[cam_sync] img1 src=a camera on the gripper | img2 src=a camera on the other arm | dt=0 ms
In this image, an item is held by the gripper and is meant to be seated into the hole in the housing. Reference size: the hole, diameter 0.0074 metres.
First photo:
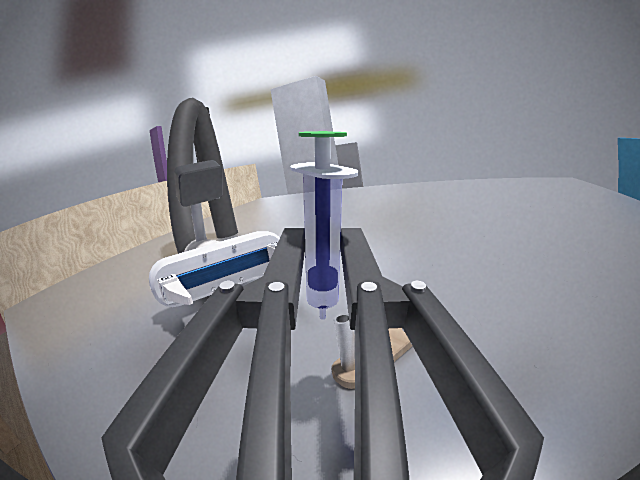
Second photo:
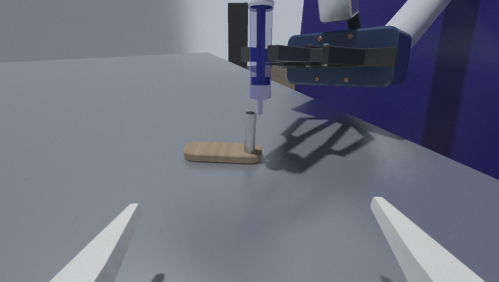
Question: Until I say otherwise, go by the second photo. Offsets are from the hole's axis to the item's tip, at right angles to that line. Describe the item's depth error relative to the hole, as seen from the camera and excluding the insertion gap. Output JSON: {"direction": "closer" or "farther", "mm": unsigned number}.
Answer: {"direction": "closer", "mm": 7.0}

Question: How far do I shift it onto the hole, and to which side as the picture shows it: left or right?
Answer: 7.9 mm to the left

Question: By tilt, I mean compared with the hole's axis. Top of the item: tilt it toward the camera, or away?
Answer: Toward

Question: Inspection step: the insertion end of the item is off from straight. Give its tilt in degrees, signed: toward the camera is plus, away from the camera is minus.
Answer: 11.8°

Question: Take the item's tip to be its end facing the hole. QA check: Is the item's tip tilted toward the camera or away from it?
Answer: The tip is tilted 11.8° toward the camera.

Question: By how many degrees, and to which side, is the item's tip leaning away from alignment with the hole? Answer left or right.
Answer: 1.7 degrees, right

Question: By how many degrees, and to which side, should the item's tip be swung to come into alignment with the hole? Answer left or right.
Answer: 1.7 degrees, left

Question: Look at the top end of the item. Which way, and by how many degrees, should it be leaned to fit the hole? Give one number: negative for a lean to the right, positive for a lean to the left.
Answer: -1.7°
